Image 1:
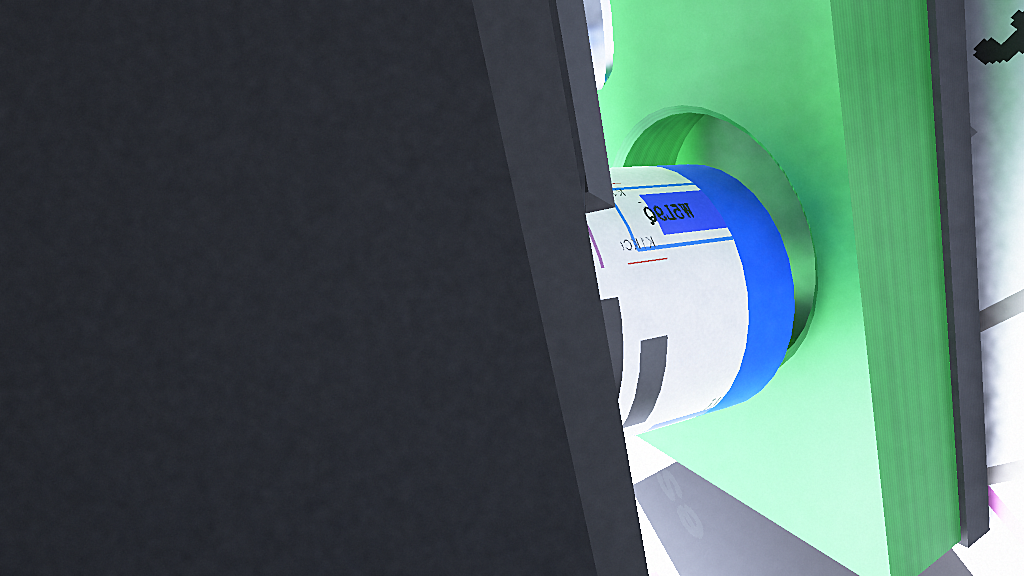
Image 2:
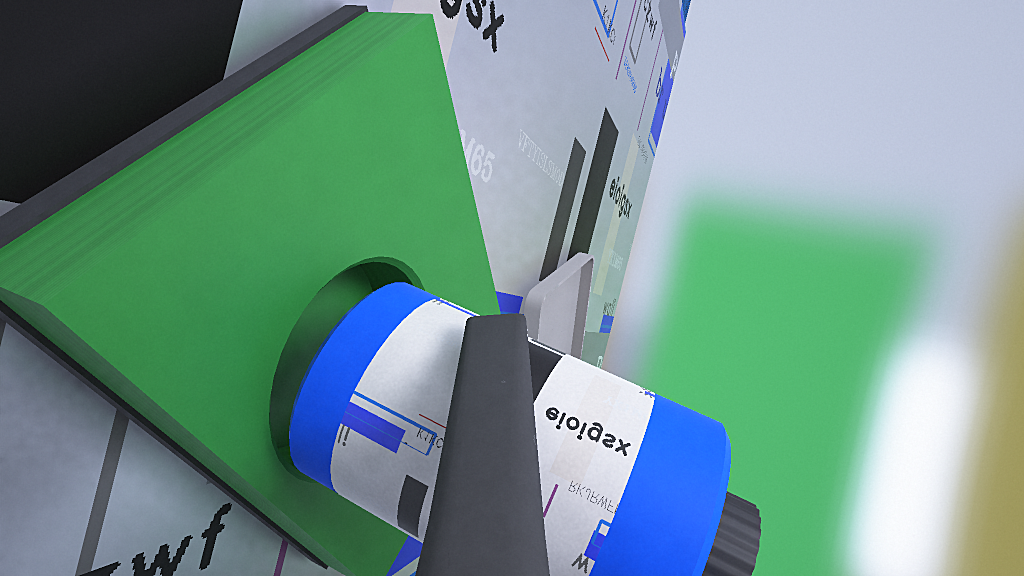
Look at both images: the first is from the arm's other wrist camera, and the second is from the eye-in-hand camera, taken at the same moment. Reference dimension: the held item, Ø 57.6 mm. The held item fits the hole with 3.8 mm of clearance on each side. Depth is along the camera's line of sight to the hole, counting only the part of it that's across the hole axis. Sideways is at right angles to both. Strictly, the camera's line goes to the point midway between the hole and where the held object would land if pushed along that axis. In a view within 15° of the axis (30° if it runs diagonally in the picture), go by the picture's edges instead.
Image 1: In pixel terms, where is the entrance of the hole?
[689, 248]

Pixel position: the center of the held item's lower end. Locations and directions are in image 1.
[693, 286]

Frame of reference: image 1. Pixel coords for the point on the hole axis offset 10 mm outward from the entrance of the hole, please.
[658, 260]

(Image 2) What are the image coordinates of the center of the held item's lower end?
[360, 374]

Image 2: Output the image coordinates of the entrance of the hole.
[364, 368]

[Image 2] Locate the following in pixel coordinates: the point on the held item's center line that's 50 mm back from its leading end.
[518, 454]

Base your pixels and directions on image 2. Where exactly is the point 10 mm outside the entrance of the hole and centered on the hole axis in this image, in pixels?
[391, 378]

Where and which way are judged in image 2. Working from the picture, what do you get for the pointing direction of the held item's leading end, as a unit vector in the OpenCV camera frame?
[-0.89, -0.38, 0.25]

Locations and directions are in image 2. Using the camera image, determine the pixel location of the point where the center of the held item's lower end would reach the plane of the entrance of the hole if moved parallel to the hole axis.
[344, 368]

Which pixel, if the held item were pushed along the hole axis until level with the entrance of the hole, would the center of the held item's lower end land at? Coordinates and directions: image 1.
[710, 278]

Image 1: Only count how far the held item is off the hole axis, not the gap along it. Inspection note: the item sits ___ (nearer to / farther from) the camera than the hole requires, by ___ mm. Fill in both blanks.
Nearer to, 2.5 mm

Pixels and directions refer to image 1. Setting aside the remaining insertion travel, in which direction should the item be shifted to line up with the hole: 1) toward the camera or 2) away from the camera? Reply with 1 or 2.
2

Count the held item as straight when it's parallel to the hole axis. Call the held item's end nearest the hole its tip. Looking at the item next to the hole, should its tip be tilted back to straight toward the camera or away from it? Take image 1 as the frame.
Its tip should be tilted back toward the camera.

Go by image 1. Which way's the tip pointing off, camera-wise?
Away from the camera.

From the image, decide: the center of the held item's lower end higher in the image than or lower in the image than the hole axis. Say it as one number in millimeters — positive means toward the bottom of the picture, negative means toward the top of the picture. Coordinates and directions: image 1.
8.9

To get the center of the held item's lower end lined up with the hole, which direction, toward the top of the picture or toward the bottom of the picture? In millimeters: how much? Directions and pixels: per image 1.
Up, 8.9 mm

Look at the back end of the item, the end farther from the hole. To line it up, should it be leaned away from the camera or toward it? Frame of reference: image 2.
Toward it
